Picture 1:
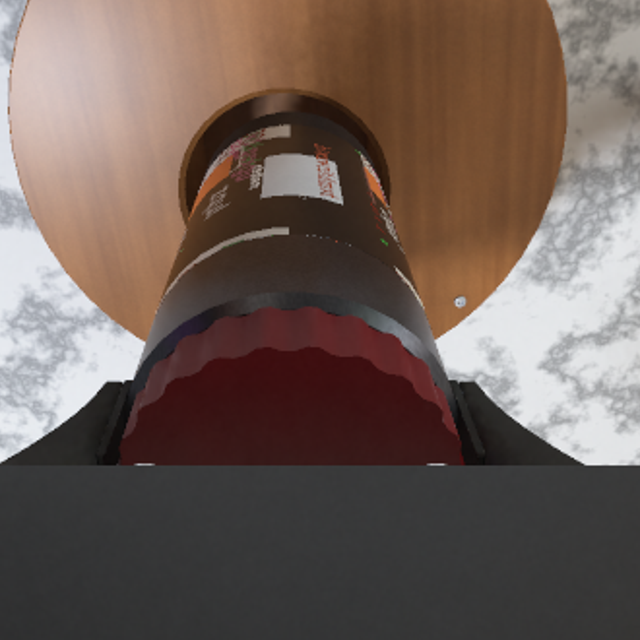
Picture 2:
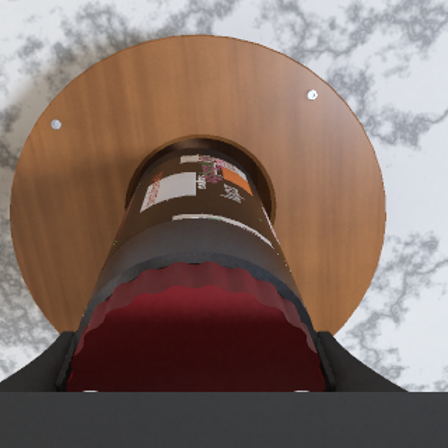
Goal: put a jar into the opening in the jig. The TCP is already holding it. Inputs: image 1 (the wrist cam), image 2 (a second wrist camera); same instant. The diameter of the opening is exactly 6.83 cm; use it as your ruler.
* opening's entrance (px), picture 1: (284, 196)
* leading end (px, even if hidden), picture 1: (291, 198)
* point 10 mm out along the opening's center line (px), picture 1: (284, 206)
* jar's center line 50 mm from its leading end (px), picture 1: (291, 260)
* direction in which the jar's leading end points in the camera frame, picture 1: [0.00, -0.46, 0.89]
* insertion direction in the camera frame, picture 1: [0.00, -0.46, 0.89]
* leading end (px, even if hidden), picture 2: (195, 210)
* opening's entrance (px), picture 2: (200, 211)
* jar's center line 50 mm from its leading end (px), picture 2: (195, 249)
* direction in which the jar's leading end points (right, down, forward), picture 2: [0.00, -0.40, 0.92]
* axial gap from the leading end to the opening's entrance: 0.2 mm
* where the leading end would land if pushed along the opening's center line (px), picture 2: (195, 209)
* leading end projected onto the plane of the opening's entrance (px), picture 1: (291, 198)
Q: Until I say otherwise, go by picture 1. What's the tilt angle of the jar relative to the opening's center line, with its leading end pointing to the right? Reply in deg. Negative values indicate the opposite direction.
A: 0
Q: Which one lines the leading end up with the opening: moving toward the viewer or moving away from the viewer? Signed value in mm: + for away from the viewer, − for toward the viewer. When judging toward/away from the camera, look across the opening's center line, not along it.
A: -0.7
